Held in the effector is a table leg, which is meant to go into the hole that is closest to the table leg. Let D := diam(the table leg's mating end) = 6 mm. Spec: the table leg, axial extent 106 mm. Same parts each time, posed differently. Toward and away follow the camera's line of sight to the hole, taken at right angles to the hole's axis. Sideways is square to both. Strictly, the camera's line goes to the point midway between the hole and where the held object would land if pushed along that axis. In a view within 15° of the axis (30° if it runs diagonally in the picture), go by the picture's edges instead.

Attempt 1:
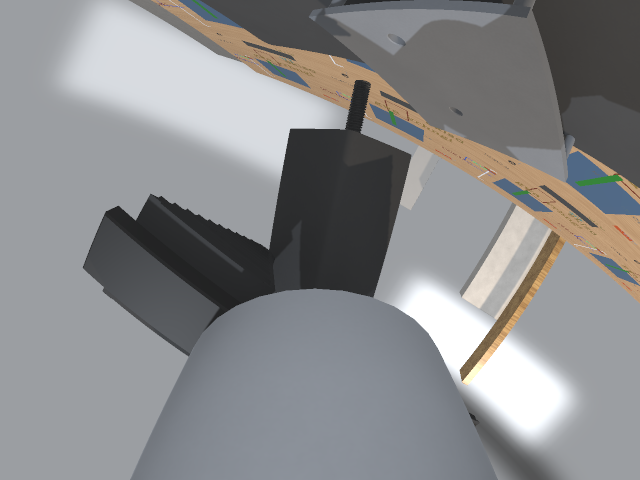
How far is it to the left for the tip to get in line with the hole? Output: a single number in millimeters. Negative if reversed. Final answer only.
-3
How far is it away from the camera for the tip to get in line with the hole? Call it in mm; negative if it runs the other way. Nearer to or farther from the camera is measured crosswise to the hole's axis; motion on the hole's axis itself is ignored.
0
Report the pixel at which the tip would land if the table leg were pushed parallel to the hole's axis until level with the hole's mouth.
[389, 36]

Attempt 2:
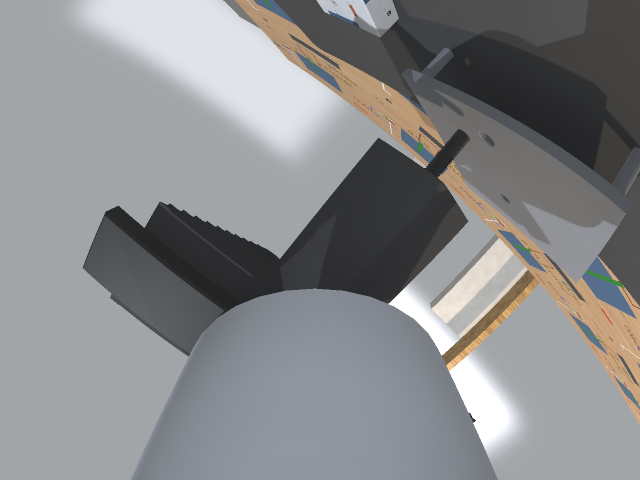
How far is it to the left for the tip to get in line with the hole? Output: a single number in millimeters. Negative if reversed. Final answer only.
-7
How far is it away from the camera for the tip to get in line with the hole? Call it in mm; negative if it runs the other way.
+3
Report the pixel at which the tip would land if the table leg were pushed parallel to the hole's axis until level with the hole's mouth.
[473, 123]

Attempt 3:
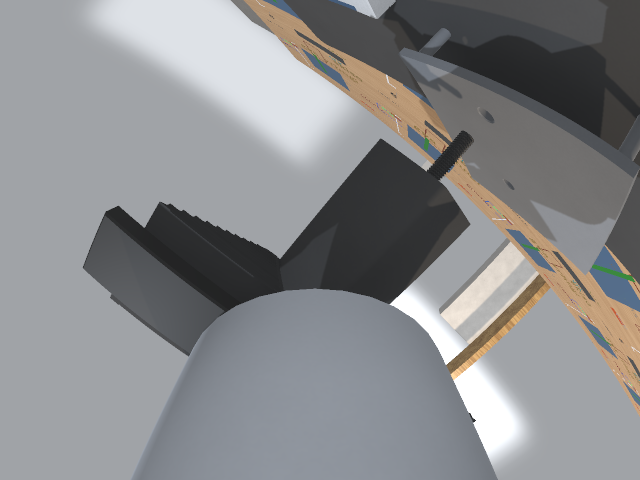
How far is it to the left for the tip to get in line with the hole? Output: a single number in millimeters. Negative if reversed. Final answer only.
0
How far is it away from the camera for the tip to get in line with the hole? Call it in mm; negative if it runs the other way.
0
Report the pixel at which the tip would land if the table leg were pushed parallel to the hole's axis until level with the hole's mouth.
[485, 115]

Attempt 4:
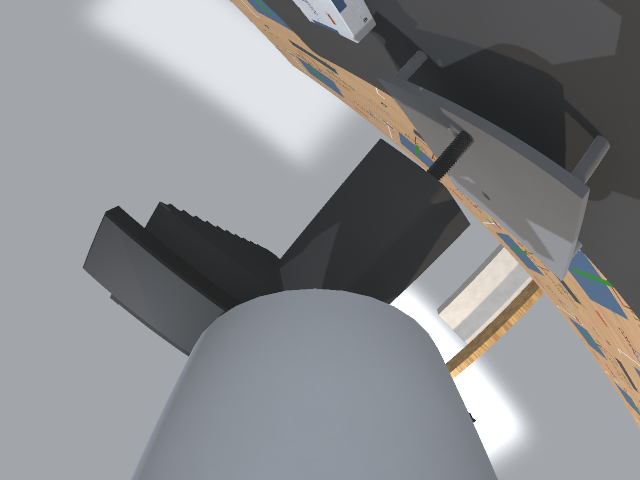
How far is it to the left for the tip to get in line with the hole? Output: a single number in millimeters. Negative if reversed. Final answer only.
+3
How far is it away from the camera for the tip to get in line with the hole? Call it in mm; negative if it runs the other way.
+11
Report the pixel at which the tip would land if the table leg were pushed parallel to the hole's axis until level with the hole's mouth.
[468, 135]

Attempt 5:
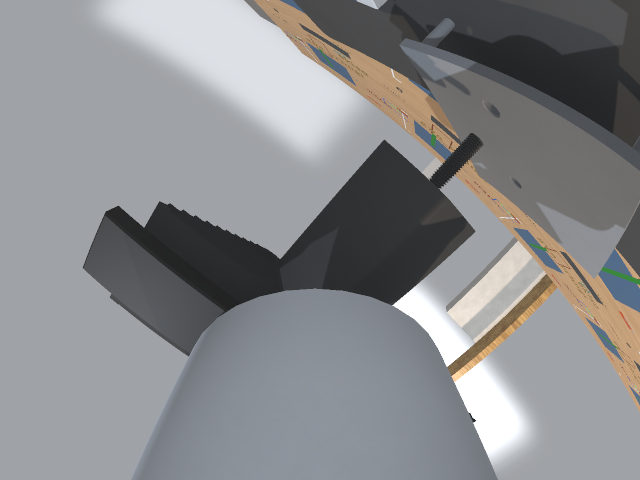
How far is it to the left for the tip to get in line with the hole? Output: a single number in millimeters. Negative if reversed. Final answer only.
+3
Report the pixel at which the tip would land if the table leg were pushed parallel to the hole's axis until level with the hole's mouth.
[497, 115]

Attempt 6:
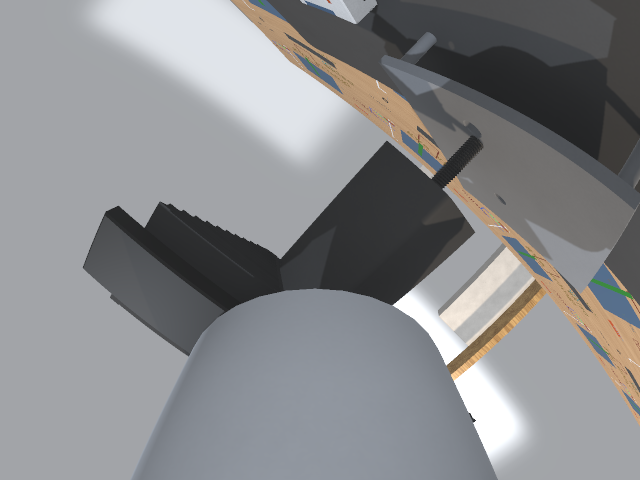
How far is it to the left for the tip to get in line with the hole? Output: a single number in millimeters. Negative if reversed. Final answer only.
+4
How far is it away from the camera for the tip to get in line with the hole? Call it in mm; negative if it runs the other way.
-5
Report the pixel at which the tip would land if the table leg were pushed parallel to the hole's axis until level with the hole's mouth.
[478, 140]

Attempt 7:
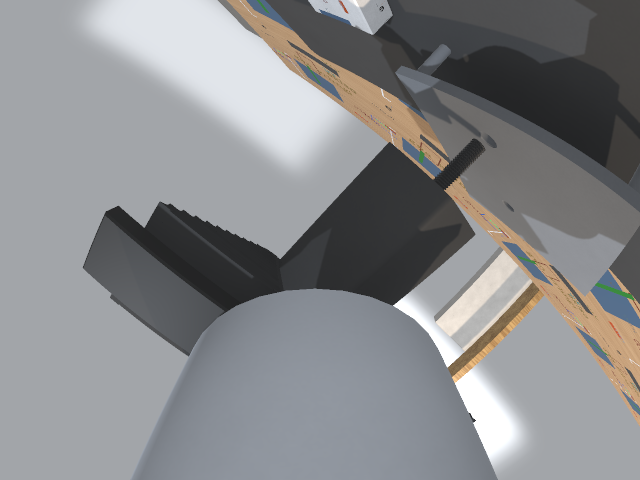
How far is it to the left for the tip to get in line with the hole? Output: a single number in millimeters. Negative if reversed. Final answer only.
-1
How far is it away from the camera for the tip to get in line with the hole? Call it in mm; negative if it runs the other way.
-1
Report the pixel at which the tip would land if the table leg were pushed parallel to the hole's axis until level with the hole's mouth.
[484, 138]

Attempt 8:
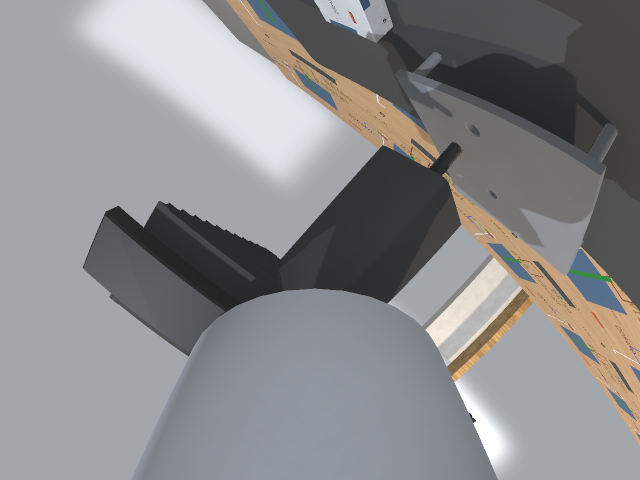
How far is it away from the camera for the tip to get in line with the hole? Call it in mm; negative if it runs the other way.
-2
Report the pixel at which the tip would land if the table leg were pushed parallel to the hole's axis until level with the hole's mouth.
[471, 130]
